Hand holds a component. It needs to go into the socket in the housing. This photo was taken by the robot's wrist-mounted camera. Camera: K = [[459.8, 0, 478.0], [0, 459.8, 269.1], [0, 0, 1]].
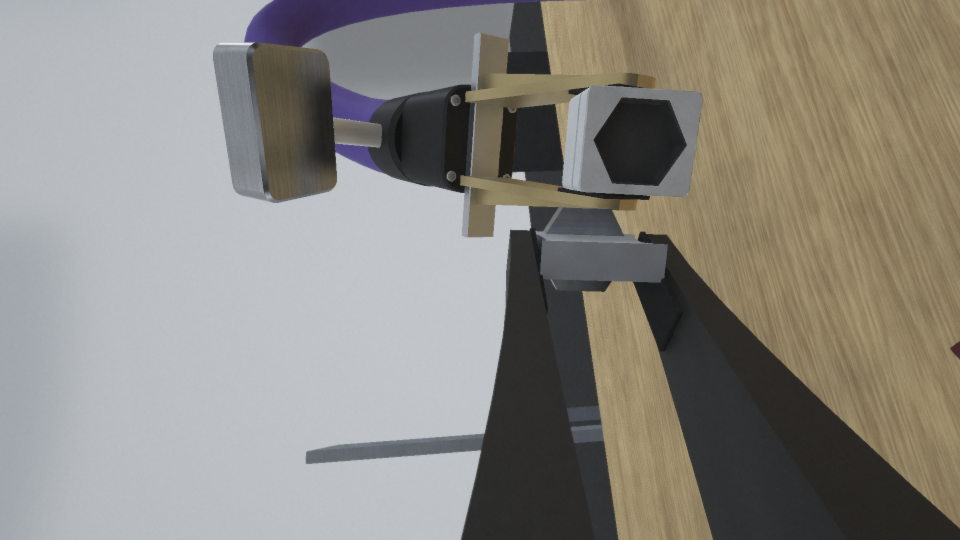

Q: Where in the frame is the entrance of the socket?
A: (640, 142)
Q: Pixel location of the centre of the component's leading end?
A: (576, 245)
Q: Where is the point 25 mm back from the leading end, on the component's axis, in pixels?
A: (600, 259)
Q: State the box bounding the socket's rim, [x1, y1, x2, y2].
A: [597, 99, 683, 183]
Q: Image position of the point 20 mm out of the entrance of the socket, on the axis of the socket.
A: (672, 137)
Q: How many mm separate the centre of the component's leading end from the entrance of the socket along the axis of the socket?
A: 3.8 mm
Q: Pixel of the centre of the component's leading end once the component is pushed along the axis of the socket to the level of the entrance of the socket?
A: (573, 243)
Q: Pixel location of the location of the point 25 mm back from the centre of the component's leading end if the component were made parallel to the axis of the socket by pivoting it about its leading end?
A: (602, 263)
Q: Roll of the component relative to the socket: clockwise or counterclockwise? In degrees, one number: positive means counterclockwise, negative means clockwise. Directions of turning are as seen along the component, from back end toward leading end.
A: 1
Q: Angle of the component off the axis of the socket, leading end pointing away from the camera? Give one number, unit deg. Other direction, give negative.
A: 2
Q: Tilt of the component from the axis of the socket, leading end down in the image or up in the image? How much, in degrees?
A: down, 1°
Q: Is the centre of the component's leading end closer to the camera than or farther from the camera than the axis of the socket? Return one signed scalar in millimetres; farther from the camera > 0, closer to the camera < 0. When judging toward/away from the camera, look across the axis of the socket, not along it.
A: -13.2
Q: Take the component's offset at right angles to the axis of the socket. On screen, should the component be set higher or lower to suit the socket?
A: higher
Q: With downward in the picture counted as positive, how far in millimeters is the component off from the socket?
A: +31.7 mm
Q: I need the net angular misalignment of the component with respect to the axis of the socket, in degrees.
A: 2°
